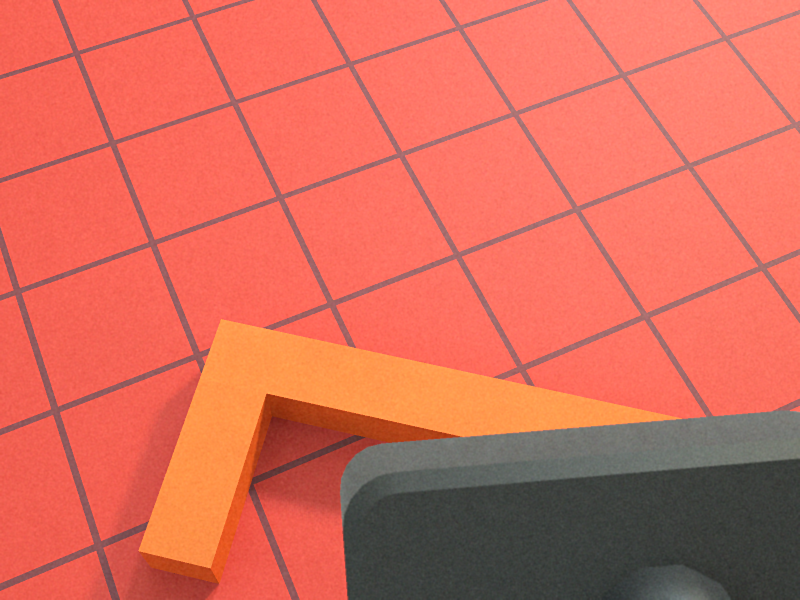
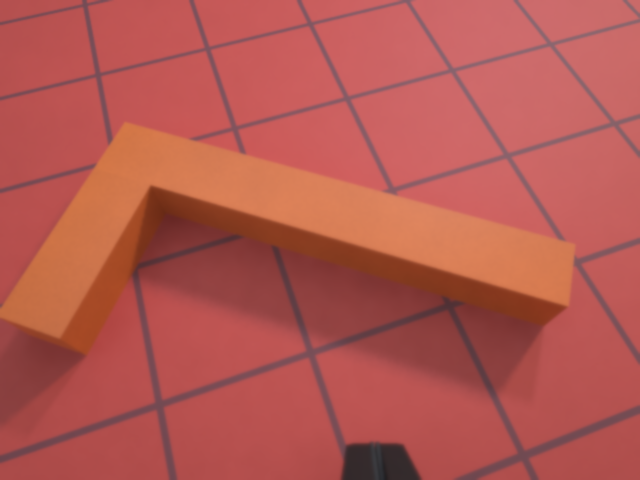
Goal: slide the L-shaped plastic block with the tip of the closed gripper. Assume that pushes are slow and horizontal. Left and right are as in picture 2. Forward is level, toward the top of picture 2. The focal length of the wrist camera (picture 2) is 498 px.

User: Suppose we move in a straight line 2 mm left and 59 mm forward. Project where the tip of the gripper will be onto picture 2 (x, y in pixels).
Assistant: (354, 200)

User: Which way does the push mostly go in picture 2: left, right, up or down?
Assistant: up

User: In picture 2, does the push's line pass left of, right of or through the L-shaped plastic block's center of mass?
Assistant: Right of it

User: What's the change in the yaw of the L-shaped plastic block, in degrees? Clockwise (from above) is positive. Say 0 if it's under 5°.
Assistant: -16

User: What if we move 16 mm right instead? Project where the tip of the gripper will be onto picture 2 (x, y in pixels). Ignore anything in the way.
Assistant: (456, 450)

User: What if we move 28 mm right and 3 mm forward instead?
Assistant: (511, 435)

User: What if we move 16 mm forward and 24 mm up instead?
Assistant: (381, 336)
